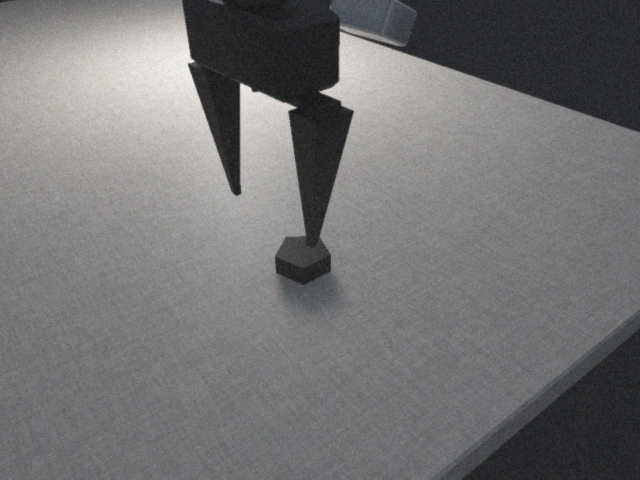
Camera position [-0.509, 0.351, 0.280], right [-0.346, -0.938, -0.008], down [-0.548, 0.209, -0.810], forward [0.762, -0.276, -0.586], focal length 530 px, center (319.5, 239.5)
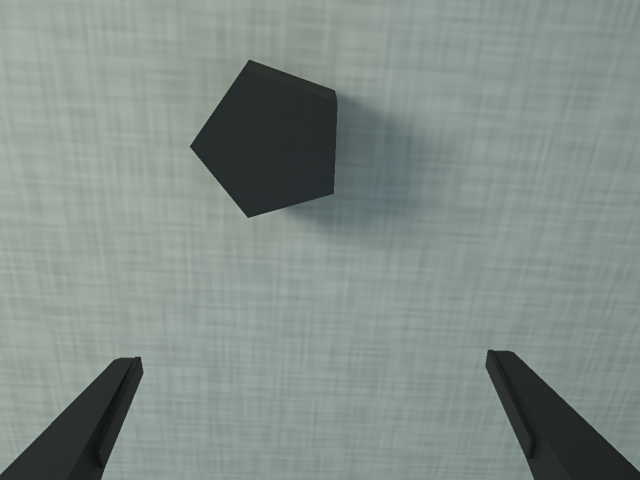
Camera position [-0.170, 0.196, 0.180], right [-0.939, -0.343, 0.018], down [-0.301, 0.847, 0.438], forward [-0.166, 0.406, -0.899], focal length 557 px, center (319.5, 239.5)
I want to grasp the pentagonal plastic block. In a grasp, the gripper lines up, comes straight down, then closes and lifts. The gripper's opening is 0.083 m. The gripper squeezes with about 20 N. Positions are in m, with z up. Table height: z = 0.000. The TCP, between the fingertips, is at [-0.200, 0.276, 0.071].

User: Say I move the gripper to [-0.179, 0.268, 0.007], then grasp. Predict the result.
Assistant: It slips out as the fingers close.
